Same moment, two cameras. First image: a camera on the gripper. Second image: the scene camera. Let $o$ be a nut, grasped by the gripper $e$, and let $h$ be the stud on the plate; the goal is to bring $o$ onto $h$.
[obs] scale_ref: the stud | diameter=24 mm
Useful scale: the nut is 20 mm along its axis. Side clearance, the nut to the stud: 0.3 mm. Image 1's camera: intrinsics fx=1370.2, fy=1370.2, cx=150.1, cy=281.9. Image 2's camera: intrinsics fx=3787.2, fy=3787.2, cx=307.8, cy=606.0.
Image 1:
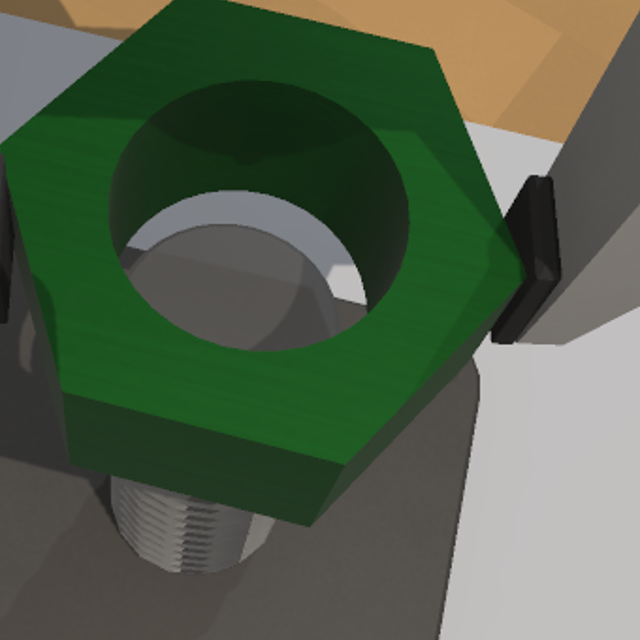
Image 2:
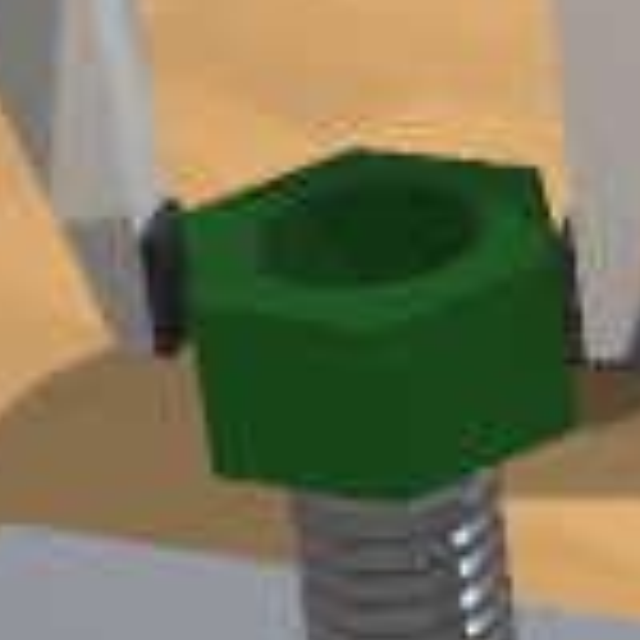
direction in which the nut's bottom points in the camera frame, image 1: [-0.03, 0.40, 0.92]
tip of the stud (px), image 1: (226,323)
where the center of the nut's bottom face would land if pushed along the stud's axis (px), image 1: (232,330)
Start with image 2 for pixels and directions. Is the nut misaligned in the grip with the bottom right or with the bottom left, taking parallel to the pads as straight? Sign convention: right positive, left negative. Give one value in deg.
0
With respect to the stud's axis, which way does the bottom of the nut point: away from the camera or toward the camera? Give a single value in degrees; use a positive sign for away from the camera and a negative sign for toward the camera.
1
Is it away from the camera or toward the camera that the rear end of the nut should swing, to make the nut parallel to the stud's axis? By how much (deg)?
1° away
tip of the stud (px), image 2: (390,452)
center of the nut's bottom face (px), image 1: (237,305)
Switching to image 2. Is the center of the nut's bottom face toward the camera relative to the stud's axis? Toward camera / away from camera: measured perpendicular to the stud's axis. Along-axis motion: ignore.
yes
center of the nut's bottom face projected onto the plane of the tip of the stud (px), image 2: (393,456)
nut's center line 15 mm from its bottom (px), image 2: (373,280)
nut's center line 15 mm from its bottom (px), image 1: (252,238)
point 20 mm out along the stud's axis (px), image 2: (370,285)
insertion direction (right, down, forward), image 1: [-0.02, 0.42, 0.91]
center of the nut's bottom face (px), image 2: (388,405)
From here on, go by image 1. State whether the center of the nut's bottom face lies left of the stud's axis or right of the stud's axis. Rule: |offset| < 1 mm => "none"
none
